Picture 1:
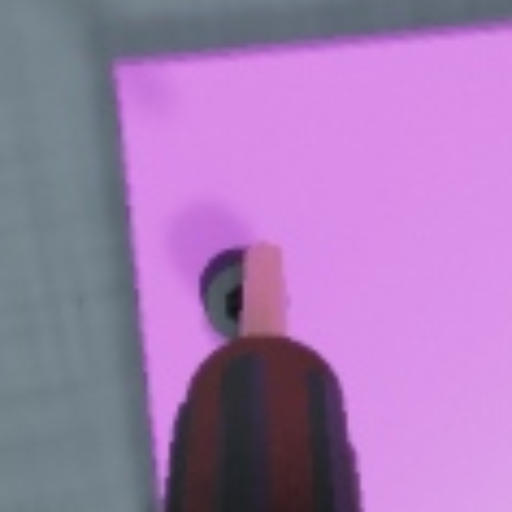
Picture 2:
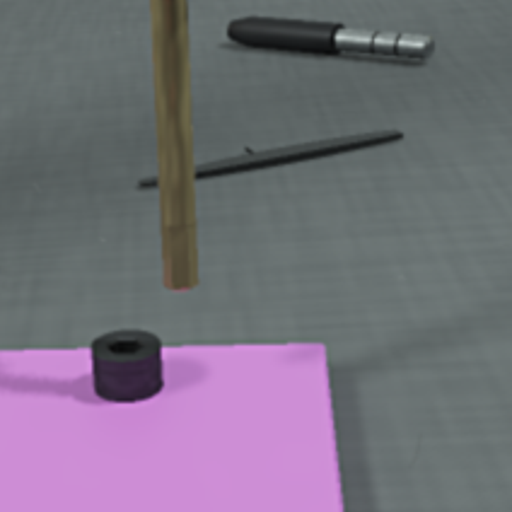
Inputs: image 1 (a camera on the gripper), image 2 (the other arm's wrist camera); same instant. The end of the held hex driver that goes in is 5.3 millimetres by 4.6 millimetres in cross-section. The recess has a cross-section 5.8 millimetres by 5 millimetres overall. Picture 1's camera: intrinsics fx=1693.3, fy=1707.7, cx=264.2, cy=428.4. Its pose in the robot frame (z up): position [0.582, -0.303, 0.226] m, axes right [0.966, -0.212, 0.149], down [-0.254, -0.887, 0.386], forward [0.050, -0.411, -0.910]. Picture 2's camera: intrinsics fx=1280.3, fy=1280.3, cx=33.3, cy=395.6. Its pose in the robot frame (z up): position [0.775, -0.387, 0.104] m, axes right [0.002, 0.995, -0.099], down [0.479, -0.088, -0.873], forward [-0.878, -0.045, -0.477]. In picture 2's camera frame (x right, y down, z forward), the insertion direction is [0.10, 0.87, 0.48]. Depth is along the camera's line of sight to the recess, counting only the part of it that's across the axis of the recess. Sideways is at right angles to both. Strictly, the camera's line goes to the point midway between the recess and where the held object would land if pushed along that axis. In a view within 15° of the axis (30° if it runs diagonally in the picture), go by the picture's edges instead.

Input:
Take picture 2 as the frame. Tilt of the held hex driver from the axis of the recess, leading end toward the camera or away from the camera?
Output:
Toward
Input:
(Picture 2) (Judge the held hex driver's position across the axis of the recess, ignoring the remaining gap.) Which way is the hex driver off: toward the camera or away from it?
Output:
Toward the camera, 2 mm.
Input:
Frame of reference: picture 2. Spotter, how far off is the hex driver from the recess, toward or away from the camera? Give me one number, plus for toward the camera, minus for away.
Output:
+2 mm
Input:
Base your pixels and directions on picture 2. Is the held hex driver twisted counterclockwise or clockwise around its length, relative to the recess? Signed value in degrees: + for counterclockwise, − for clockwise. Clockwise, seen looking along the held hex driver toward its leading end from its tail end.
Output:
+3
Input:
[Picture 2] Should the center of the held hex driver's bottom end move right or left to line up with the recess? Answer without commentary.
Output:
Left
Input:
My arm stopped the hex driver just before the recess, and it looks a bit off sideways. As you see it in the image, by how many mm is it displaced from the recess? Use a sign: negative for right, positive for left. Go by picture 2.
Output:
-9 mm
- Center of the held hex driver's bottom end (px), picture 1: (264, 259)
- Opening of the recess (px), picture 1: (246, 303)
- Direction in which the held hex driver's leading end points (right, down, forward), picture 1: [0.00, -0.41, 0.91]
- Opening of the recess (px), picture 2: (125, 345)
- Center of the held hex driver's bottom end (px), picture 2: (181, 287)
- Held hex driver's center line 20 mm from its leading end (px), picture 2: (175, 154)
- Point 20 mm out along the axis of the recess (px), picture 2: (117, 225)
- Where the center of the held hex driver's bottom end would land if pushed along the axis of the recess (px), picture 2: (184, 348)
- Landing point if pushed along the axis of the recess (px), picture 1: (252, 235)
